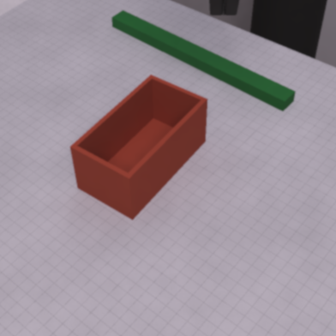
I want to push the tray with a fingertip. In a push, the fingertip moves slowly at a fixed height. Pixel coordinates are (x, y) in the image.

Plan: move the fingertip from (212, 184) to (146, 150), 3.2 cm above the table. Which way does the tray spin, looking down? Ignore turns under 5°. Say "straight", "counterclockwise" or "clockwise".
clockwise
